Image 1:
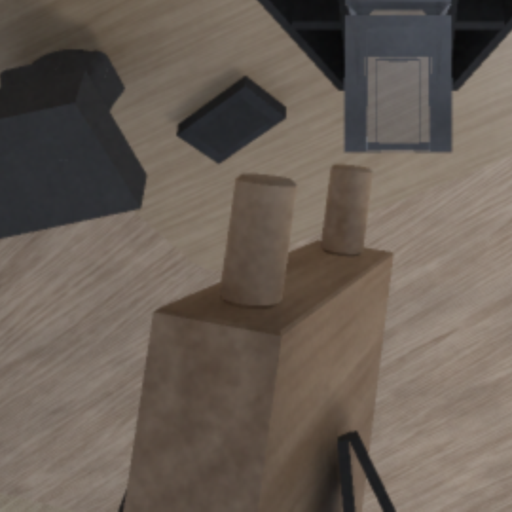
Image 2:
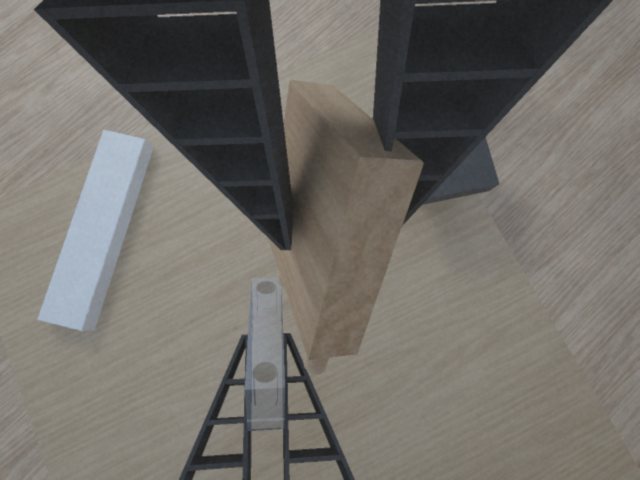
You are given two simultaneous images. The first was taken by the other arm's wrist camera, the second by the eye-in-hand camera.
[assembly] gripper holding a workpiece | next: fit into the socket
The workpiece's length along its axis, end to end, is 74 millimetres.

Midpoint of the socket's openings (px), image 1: [398, 146]
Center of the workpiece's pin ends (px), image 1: [317, 170]
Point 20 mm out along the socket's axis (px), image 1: [398, 285]
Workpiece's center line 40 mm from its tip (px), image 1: [279, 455]
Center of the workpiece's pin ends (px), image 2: [299, 319]
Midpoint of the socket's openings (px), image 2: [265, 324]
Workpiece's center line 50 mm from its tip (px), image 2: [325, 194]
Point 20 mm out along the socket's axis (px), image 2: [264, 281]
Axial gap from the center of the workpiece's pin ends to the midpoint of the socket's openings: 0.34 cm
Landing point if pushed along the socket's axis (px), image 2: [298, 326]
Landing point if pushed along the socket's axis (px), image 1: [317, 146]
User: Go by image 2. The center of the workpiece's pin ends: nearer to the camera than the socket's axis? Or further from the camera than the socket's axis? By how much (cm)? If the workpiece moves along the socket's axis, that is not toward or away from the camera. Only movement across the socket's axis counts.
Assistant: Nearer, 0.10 cm
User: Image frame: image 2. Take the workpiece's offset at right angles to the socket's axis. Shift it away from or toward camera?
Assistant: Away
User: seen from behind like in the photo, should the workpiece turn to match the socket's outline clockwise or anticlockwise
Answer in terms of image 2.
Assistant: clockwise
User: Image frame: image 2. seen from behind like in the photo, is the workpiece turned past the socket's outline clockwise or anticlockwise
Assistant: anticlockwise
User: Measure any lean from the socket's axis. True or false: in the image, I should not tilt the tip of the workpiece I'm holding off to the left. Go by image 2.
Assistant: True
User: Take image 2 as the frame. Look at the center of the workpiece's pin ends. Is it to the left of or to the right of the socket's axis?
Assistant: Right
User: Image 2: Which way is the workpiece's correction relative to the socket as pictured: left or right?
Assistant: Left
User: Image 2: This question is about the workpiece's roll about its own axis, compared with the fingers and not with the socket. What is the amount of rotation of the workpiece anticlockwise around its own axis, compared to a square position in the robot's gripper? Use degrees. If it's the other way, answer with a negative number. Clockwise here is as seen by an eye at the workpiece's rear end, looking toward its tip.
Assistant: 17.5
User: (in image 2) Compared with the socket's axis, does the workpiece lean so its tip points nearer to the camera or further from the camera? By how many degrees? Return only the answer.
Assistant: Nearer, 0.4°
